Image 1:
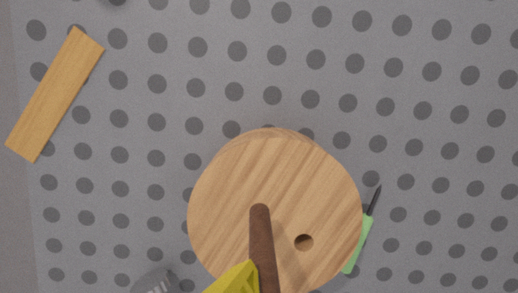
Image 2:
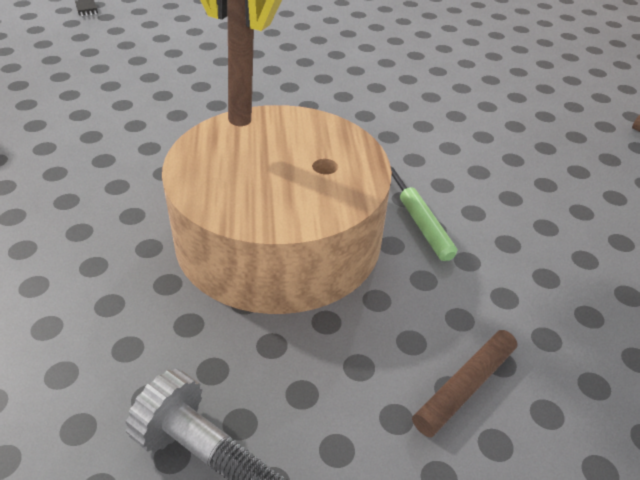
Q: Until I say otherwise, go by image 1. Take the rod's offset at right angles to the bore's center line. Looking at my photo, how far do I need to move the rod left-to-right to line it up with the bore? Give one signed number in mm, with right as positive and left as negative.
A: +21.2 mm
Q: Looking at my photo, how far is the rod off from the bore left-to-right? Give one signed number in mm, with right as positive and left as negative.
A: -21.2 mm
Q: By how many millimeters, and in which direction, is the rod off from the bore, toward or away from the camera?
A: 34.0 mm toward the camera
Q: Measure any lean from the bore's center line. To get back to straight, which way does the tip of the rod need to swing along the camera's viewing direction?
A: Away from the camera
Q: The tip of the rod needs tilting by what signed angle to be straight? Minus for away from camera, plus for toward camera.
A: -4.1°
